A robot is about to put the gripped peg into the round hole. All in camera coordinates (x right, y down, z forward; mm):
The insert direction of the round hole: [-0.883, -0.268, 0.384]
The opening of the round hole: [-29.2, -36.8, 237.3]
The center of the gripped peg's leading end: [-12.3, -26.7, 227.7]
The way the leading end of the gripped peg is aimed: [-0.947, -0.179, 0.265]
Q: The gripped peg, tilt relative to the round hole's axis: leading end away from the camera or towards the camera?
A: towards
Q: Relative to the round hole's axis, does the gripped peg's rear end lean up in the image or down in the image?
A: up
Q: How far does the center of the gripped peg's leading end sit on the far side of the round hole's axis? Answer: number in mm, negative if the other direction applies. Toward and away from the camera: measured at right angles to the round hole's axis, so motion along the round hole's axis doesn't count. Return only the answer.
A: -2.1
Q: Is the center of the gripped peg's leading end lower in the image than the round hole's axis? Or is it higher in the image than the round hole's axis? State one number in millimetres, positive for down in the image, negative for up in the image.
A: 4.6
